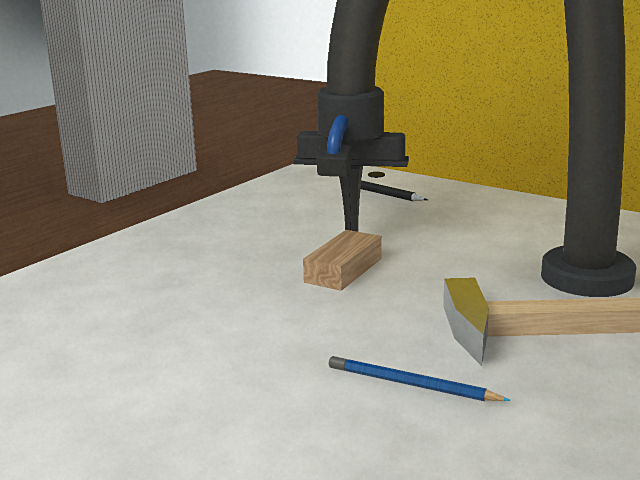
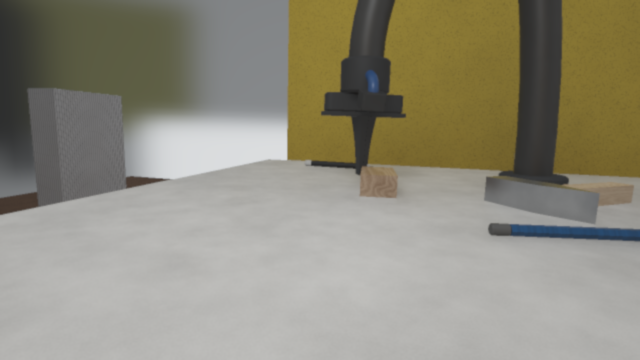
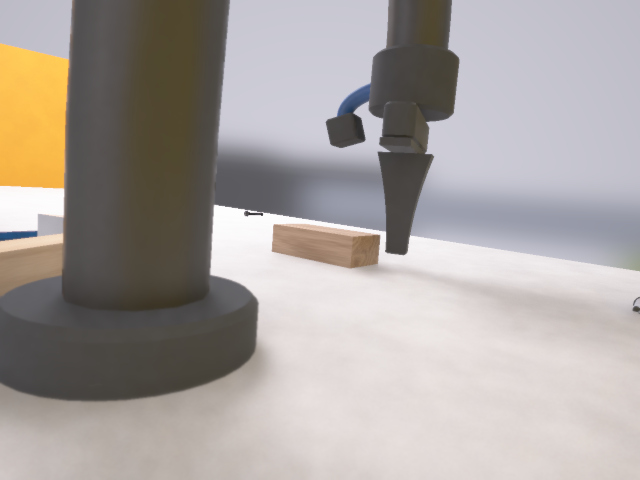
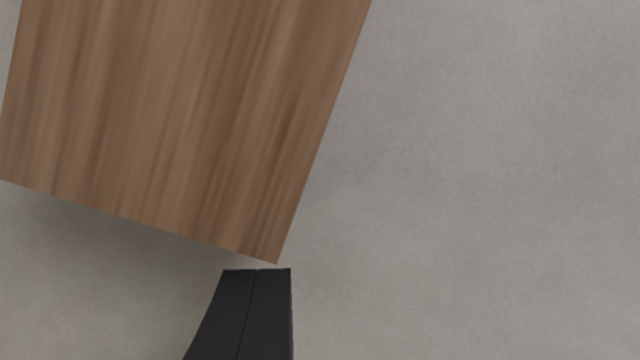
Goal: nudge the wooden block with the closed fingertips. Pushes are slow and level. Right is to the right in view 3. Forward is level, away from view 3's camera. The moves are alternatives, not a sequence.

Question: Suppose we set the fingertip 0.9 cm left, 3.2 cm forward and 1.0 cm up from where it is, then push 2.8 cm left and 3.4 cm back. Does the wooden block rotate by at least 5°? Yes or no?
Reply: Yes

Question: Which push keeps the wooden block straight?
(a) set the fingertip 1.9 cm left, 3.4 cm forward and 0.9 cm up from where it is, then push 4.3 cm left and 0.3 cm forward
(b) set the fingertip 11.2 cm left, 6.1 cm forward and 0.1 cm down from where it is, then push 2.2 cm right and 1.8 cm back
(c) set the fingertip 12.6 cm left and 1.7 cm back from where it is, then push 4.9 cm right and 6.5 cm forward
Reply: (b)

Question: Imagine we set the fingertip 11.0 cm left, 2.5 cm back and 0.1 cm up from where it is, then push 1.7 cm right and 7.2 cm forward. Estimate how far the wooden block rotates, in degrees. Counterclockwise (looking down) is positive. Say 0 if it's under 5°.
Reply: -32

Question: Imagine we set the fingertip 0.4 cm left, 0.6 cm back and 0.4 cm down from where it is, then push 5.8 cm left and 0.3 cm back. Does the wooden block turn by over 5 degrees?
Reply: Yes

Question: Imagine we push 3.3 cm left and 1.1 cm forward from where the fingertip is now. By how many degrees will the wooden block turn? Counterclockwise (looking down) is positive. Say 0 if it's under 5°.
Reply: 0

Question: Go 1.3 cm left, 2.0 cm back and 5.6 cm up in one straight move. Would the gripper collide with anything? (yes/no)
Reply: no

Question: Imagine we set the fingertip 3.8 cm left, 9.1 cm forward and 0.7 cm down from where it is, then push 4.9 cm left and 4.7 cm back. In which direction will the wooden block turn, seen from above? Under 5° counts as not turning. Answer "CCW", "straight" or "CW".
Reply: CCW

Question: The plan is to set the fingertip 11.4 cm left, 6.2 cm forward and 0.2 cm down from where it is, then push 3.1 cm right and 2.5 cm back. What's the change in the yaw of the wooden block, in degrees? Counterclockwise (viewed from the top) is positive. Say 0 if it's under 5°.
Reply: 0

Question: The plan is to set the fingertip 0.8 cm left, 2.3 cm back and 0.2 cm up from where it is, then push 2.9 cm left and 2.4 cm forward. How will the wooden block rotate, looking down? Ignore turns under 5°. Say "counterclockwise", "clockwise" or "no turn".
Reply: no turn

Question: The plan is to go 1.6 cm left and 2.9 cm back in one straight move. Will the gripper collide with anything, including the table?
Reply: No

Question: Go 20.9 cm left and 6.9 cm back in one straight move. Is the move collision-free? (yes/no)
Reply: no
